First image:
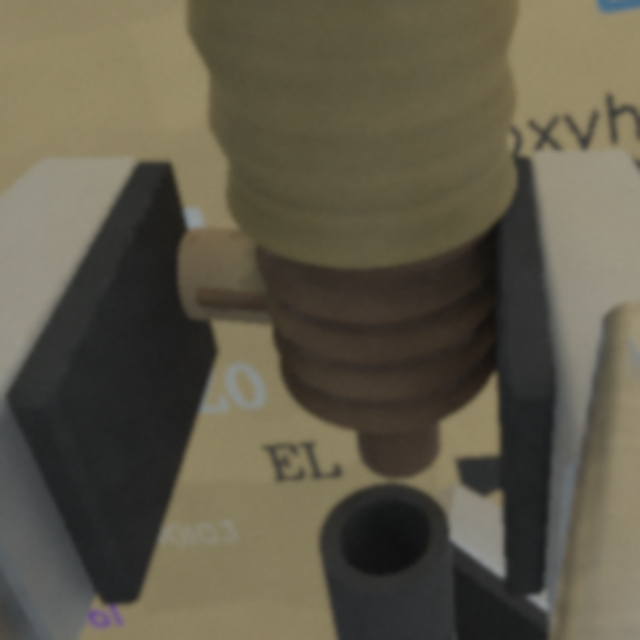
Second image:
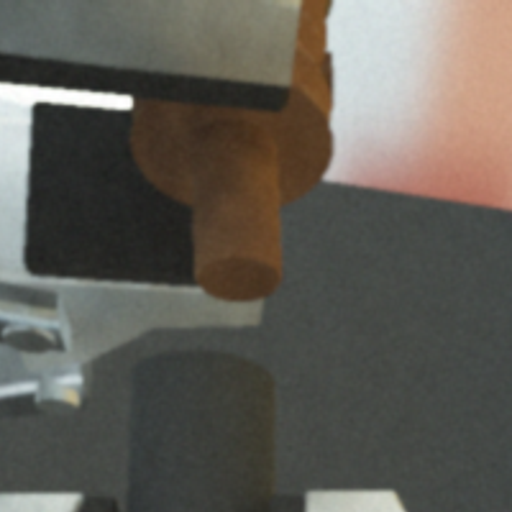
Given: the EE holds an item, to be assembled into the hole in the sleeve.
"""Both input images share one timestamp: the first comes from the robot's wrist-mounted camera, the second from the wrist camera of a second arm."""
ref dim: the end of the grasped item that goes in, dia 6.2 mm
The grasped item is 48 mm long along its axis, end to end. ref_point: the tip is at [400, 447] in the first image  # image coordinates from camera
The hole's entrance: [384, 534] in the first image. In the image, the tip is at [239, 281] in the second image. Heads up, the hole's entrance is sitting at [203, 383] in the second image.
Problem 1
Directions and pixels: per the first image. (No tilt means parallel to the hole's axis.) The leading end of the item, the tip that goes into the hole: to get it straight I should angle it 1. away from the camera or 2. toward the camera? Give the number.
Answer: 2
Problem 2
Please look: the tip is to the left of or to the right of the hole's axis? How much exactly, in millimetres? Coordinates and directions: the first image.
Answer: right, 1.9 mm
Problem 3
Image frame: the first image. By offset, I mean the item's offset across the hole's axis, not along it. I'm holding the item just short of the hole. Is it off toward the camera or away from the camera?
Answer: It's off away from the camera.
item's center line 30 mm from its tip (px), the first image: [363, 87]
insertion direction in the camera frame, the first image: [0.00, 0.80, 0.60]
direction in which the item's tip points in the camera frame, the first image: [0.00, 0.77, 0.64]
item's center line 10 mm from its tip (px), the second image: [234, 155]
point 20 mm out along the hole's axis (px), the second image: [207, 133]
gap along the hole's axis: 7.2 mm
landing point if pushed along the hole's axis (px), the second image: [238, 375]
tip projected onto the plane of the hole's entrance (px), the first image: [405, 508]
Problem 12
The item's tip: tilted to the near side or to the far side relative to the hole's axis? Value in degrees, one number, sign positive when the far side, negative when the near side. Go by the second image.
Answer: 0
